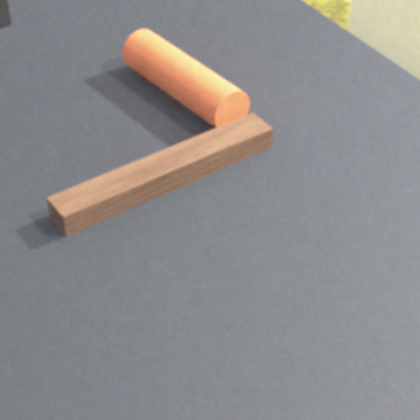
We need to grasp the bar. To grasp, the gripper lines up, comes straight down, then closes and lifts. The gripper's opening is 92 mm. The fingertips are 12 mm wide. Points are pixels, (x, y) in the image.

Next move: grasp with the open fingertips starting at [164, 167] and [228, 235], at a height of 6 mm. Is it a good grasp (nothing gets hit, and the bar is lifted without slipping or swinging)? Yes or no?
No
